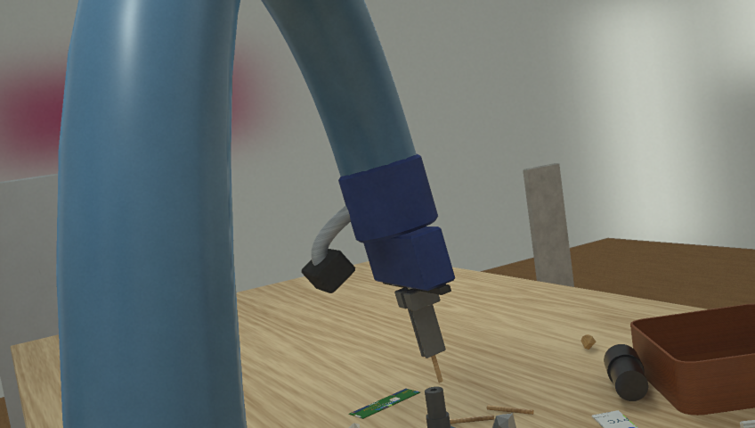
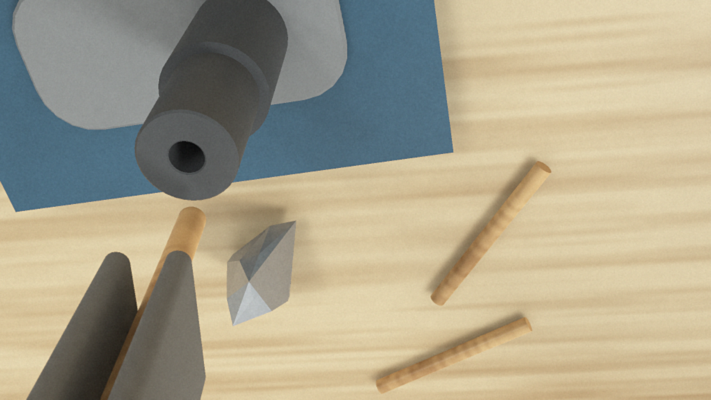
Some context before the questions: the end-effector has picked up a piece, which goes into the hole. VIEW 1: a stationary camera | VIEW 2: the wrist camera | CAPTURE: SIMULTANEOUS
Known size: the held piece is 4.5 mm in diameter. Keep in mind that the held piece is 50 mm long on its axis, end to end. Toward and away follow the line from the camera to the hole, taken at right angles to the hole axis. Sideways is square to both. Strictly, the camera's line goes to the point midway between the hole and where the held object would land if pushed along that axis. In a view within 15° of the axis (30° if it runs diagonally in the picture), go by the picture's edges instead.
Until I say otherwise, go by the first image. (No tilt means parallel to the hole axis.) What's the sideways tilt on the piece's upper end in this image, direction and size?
Left, 8°

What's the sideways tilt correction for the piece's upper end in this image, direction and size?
Right, 8°

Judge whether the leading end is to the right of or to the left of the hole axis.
right

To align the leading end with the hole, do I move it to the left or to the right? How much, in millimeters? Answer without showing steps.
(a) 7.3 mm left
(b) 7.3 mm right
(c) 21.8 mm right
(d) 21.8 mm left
a

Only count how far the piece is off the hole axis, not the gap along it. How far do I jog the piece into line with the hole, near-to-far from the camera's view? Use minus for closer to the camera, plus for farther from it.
-4.4 mm

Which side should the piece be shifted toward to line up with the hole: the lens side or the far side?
the lens side
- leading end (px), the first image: (440, 381)
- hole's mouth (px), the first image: (433, 389)
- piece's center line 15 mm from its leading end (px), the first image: (436, 365)
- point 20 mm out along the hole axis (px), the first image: (430, 368)
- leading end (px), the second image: (192, 219)
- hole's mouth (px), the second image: (186, 157)
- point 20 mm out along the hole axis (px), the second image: (154, 229)
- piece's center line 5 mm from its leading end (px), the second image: (186, 233)
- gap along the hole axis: 5.0 mm
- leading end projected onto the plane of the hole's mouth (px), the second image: (198, 202)
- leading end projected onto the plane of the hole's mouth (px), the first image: (441, 387)
